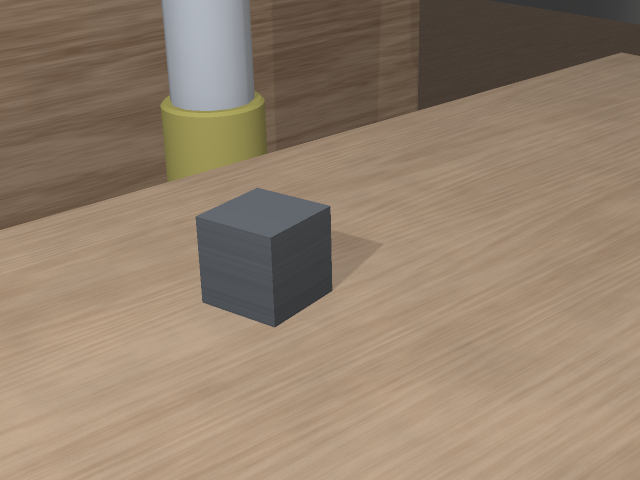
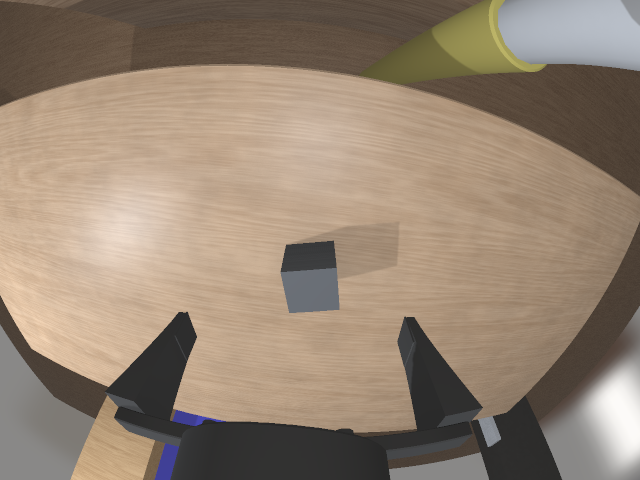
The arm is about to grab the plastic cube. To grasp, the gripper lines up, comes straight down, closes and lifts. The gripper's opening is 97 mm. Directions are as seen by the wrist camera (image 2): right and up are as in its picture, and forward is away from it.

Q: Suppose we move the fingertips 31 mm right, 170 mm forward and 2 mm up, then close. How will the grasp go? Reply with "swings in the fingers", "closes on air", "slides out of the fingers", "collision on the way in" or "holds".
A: collision on the way in
